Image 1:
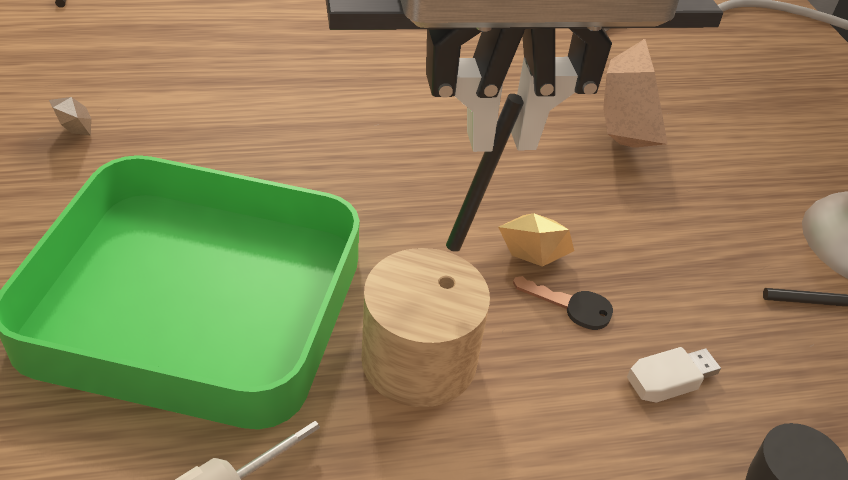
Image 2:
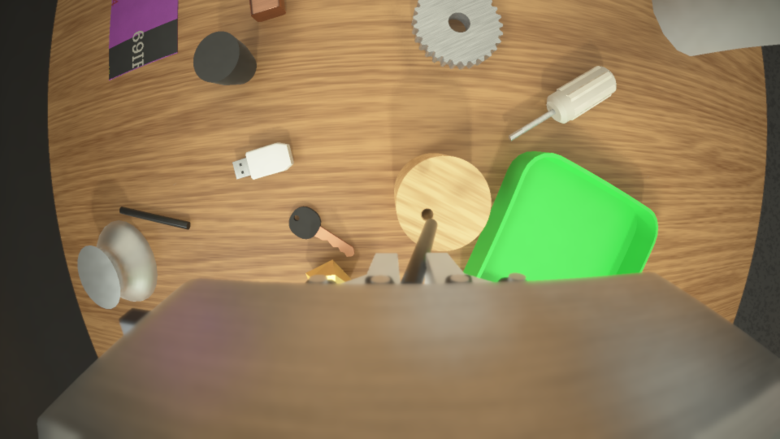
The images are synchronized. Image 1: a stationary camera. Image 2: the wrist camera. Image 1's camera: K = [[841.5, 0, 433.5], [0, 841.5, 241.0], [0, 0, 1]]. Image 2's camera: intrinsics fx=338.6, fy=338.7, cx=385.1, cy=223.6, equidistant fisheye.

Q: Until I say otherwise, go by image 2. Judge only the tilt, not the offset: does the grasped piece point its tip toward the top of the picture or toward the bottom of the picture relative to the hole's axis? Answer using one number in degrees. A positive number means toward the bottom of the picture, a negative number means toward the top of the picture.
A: -1.0

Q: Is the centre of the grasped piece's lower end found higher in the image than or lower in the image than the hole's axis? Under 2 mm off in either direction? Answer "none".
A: none

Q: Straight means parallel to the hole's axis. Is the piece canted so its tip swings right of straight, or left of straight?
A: Right

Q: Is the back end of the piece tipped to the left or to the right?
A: left
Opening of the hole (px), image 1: [446, 282]
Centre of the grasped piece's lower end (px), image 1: [453, 246]
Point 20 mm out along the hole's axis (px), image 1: [451, 248]
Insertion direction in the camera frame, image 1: [-0.09, 0.71, 0.70]
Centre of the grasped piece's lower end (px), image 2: [431, 225]
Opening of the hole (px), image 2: [427, 214]
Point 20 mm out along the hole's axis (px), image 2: [432, 223]
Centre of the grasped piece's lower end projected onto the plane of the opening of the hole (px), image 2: [426, 215]
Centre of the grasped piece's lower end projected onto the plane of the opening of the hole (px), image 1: [448, 280]
